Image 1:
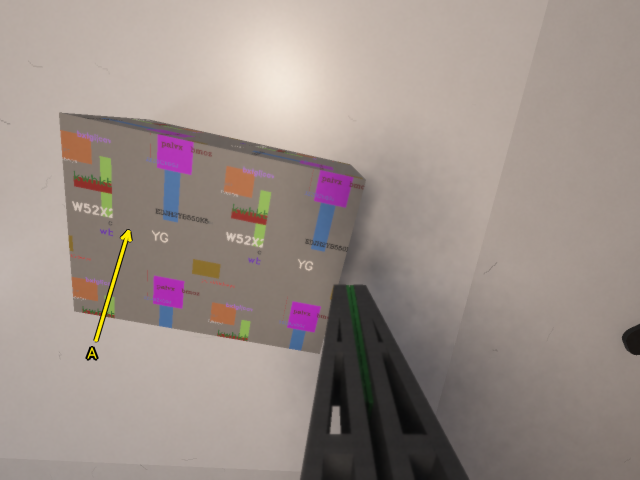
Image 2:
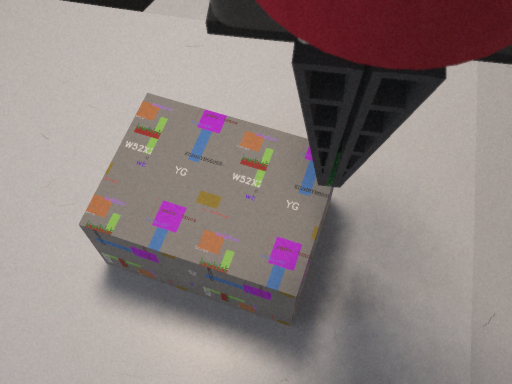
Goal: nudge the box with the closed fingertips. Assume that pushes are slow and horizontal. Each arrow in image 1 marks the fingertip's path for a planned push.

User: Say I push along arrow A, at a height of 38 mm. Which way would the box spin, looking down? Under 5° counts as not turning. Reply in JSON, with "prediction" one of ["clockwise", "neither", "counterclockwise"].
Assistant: {"prediction": "clockwise"}
